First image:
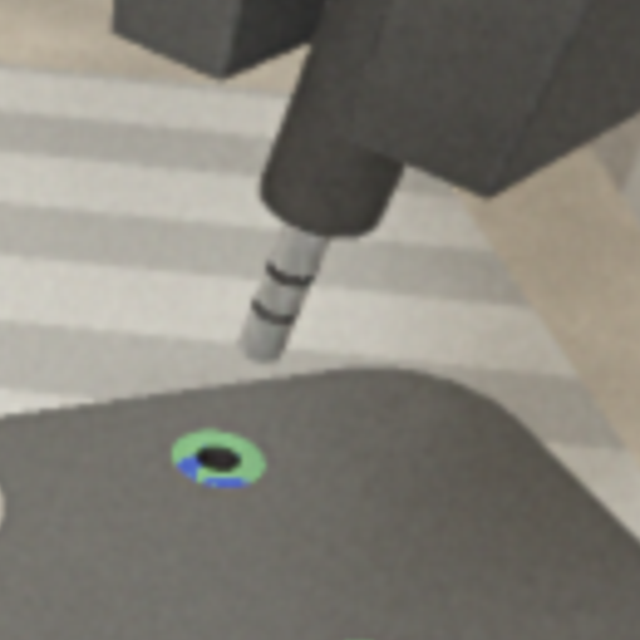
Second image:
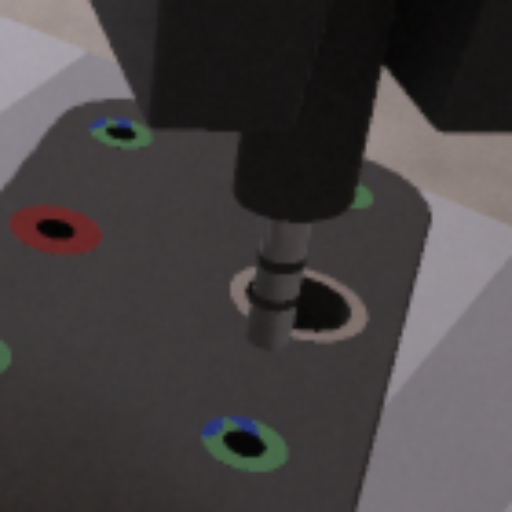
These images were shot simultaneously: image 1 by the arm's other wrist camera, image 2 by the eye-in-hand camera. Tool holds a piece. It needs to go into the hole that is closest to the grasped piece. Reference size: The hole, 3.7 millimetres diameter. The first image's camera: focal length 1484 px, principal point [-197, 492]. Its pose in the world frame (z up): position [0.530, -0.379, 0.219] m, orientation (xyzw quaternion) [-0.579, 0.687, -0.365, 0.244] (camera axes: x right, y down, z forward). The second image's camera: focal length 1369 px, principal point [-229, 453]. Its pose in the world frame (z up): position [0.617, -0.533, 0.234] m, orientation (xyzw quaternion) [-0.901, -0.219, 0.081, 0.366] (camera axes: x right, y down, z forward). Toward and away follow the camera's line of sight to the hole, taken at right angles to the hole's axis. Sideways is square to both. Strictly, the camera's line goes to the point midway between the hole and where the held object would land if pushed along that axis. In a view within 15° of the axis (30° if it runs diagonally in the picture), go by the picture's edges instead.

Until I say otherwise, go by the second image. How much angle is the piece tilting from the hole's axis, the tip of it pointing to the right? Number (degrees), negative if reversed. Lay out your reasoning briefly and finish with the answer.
Tip at [267, 341]
20 mm back along its center line: [305, 119]
If it were straight, that would be at [349, 117]
The difference has a component of 40.2 px to the left
At about 14.49 px/mm, that's 40.2 / 14.49 = 2.8 mm
Its tail end leans asin(2.8 / 20) = 8° that way, so its tip points to the right
Final answer: 8

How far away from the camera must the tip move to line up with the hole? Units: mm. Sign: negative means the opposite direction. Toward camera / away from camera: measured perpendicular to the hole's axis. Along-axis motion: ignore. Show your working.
The second image: tip at [267, 341], hole at [244, 444]
The first image: tip at [257, 352], hole at [218, 459]
Let g be the gap along the axis, d the offset away from the second image's camera, and s the offset to the right in the second image
s ≈ -1.2 mm
In the second image it looks 8.5 mm out along the axis: 0.81 g + 0.59 d = 8.5
In the first image it looks 8.5 mm out along the axis: 0.8 g - 0.31 d + 0.51 s = 8.5
Solving: g = 11.1 mm, d = -0.8 mm
Final answer: 0.8

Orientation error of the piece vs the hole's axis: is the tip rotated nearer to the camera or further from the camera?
Further

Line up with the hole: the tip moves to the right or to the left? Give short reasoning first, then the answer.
Tip at [267, 341], hole at [244, 444]
Gap along the axis ≈ 11.1 mm
Pushed straight in, it lands at [229, 443]
Its miss has a component of 14.1 px to the left
Scale that way ≈ 12.03 px/mm
Offset = 14.1 / 12.03 = 1.2 mm
Final answer: Right
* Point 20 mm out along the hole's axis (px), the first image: [264, 243]
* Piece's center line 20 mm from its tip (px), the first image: [350, 126]
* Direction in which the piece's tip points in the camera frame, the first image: [-0.09, 0.69, 0.72]
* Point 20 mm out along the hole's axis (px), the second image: [317, 248]
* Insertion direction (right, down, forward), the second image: [-0.06, 0.76, 0.65]
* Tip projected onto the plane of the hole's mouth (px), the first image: [232, 466]

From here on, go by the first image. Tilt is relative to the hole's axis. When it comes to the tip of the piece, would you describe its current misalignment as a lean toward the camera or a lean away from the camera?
Away

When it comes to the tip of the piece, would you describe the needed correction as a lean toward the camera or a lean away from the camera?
Toward

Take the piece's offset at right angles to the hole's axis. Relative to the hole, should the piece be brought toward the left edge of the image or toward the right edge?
It should be brought toward the left edge.

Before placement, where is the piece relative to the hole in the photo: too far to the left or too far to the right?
It's too far to the right.
